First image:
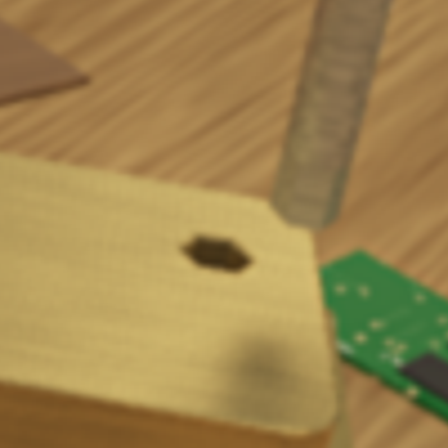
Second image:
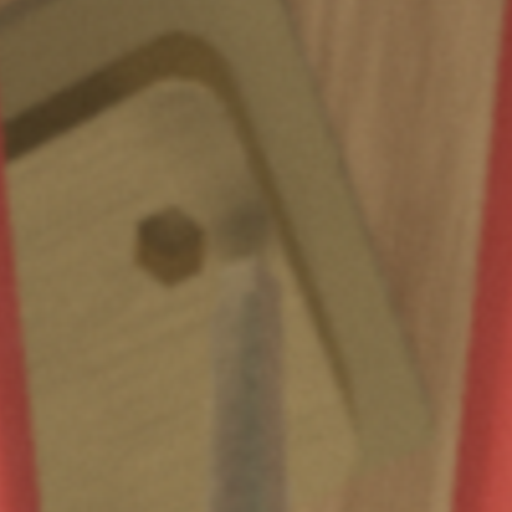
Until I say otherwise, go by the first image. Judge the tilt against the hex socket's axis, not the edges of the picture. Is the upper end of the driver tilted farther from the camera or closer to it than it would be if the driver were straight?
closer

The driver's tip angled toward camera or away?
away

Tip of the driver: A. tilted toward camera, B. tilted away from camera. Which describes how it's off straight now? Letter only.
B

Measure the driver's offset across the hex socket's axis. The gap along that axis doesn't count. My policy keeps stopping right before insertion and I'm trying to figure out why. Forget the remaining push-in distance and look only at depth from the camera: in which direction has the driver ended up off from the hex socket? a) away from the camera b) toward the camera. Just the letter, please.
b

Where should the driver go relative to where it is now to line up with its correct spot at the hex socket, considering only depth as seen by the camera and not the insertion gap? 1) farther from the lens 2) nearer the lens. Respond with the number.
1

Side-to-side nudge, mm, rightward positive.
-9.6 mm

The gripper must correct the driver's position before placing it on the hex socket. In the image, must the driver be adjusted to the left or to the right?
To the left
